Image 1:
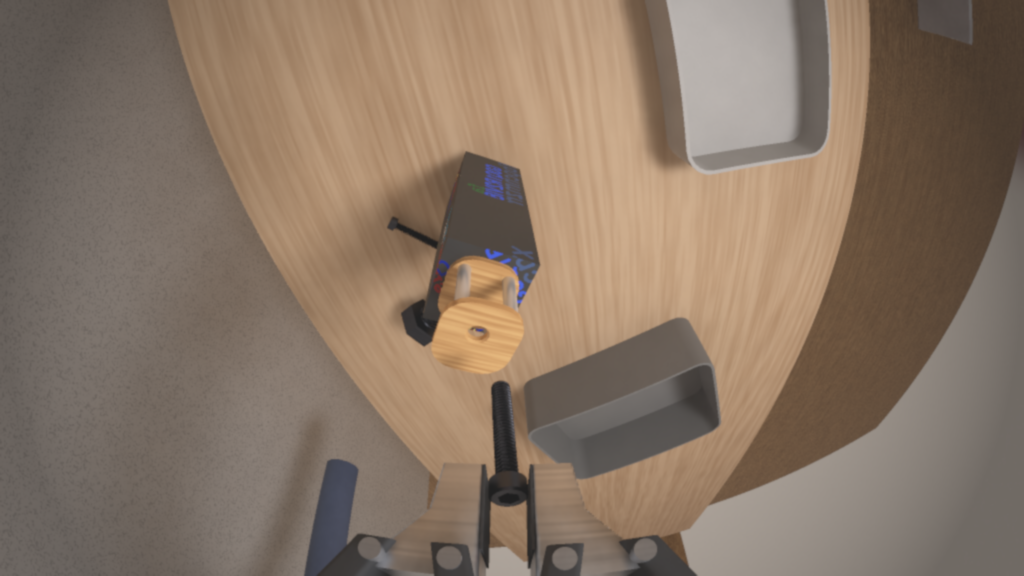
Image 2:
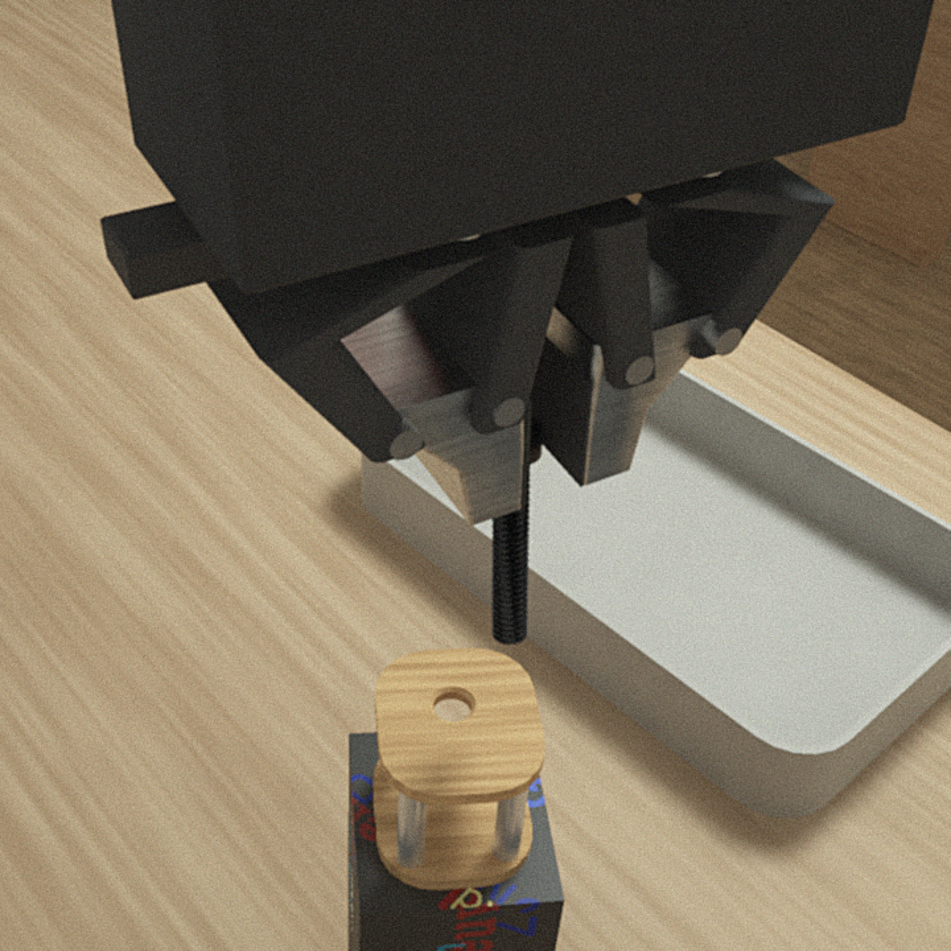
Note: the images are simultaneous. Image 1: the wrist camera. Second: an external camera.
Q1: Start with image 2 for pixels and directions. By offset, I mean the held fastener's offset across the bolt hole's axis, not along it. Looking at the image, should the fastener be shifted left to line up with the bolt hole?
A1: Yes

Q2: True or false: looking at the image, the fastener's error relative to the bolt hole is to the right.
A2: True

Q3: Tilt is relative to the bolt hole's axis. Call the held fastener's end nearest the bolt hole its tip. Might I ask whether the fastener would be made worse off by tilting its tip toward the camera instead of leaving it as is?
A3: Yes

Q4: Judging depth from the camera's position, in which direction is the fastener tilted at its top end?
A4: Away from the camera's position

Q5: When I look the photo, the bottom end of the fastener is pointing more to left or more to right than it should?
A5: right

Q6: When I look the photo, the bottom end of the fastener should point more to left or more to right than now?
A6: left

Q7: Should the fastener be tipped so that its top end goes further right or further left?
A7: right
